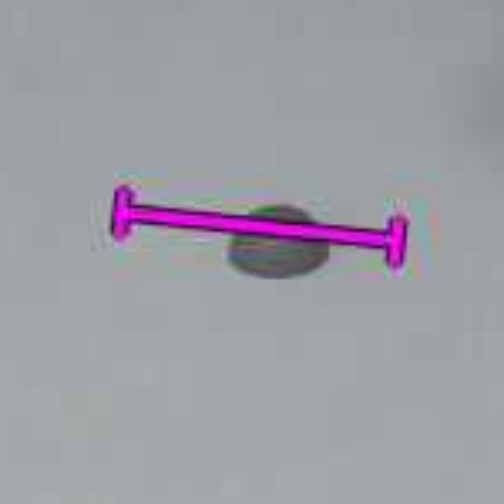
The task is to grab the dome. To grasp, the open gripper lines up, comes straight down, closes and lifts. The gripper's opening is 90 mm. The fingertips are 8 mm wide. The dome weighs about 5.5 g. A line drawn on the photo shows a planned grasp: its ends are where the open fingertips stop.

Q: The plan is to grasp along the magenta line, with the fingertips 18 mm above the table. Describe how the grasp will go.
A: The fingers miss it, and close on air.
